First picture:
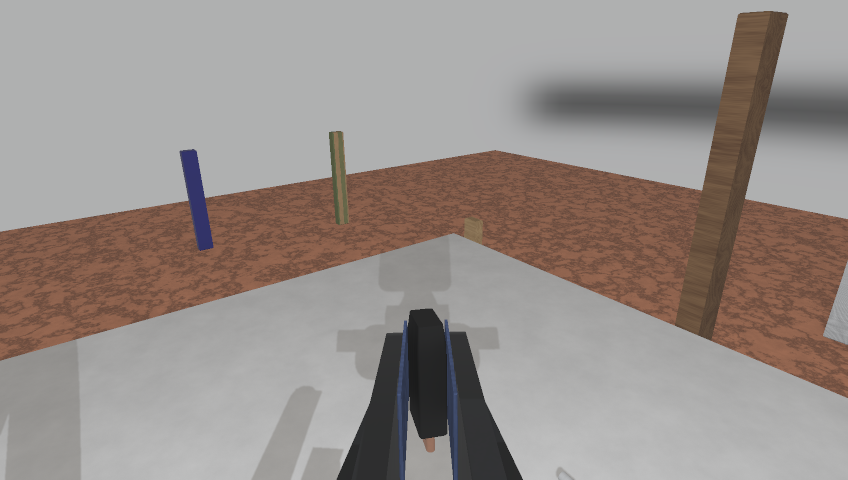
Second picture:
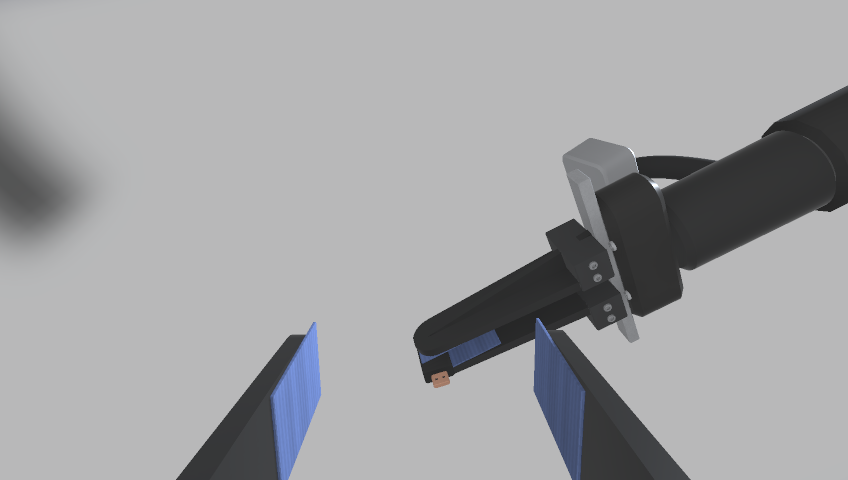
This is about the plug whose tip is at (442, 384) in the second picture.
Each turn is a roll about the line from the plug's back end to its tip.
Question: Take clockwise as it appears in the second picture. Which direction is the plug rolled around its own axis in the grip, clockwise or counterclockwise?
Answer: clockwise
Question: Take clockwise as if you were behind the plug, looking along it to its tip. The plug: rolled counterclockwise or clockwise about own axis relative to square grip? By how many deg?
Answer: 13 degrees counterclockwise
